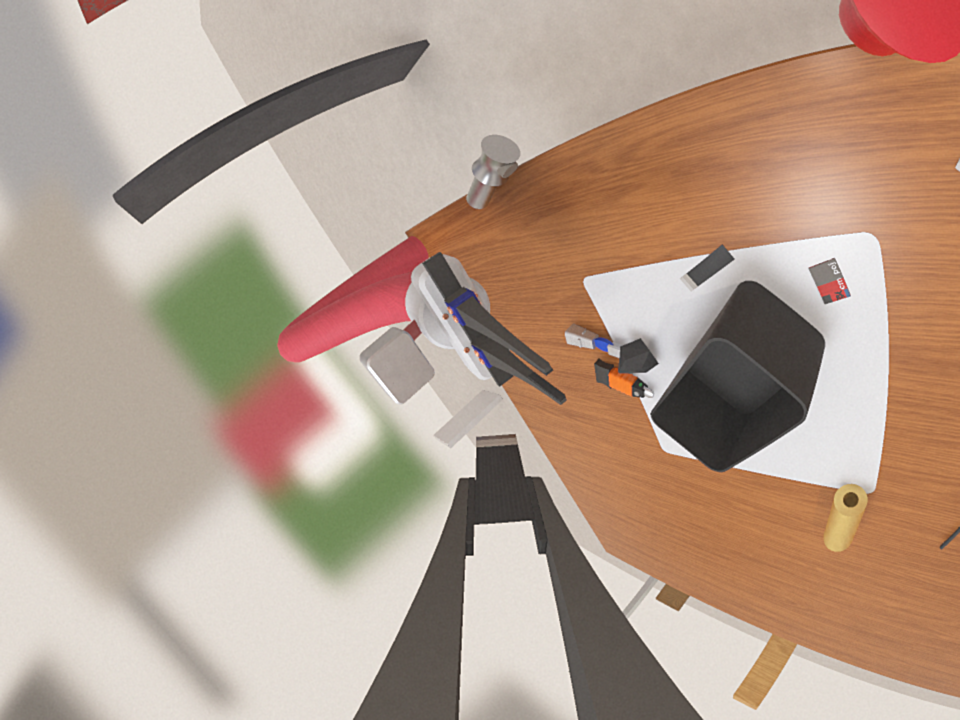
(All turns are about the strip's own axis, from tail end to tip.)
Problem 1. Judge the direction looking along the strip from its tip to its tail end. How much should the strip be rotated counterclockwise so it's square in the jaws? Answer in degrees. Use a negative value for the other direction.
4
